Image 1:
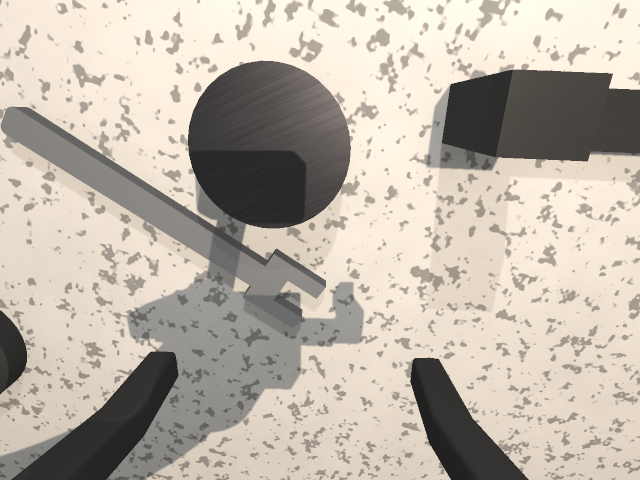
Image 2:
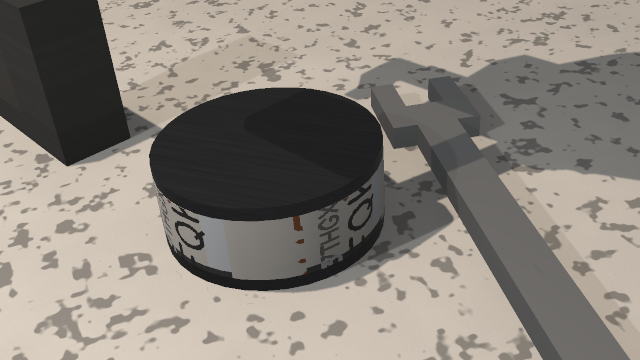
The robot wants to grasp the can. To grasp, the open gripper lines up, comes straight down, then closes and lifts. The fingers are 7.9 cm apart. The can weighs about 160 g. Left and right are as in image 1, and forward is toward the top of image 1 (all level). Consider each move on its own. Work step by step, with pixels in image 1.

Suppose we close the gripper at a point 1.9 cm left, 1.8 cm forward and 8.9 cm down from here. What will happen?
Open fingertips: (202, 231) and (344, 234)
Their height above the table: 3.8 cm
Way in: clear.
Between the pads: nothing. They close 0.3 cm short of it.
Answer: The fingers miss it, and close on air.

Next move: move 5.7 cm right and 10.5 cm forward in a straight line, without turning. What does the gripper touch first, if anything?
Path of the gripper's tip: (293, 368) to (525, 5)
Height above the table: 12.7 cm to 12.7 cm
Nothing is in the way.
Answer: Nothing
